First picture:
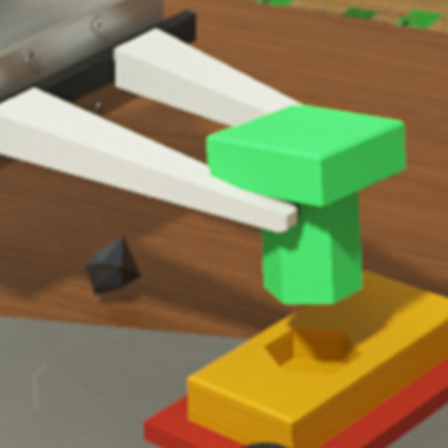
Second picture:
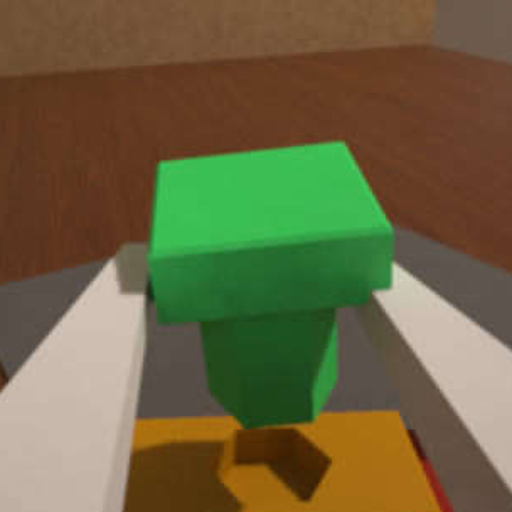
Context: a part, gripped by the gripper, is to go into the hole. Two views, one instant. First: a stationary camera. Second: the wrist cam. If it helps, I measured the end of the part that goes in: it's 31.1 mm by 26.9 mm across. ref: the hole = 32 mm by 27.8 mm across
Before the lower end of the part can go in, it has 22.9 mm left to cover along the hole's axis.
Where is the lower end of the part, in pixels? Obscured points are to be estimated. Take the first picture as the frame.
[313, 287]
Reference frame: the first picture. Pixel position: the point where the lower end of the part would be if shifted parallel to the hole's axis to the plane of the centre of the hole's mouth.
[313, 351]
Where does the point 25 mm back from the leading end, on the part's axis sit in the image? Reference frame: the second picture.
[266, 301]
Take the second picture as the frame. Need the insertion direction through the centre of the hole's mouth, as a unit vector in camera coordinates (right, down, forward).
[0.05, 0.91, 0.42]
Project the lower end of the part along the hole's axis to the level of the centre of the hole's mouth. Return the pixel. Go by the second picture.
[272, 461]
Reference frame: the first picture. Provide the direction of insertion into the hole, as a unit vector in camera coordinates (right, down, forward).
[0.04, 0.95, 0.32]
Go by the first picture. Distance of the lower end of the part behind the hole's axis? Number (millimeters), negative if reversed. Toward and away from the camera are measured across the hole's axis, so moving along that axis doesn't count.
-0.9
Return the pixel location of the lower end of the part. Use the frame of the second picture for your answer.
[272, 386]
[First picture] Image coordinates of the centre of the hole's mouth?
[313, 350]
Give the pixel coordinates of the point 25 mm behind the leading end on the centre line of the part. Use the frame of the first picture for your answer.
[309, 212]
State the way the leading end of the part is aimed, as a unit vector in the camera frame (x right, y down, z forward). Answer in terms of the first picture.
[0.07, 0.98, 0.21]
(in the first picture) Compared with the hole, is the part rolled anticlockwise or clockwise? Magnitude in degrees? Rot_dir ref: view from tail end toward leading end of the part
0 degrees
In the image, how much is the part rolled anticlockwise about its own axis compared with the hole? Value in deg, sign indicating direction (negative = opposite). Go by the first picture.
0
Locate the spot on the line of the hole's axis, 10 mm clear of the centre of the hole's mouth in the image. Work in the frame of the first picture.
[313, 322]
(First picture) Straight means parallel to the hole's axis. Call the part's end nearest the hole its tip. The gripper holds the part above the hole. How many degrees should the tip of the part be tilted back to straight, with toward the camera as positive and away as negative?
-7°
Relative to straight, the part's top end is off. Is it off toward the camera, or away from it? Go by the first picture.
away
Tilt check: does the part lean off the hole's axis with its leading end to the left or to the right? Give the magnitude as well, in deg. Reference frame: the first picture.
right, 2 degrees
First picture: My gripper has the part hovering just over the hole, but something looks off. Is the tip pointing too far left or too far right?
Too far right.
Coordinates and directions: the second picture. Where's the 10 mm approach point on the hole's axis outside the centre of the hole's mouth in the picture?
[270, 431]
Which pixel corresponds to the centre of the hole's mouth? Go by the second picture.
[270, 462]
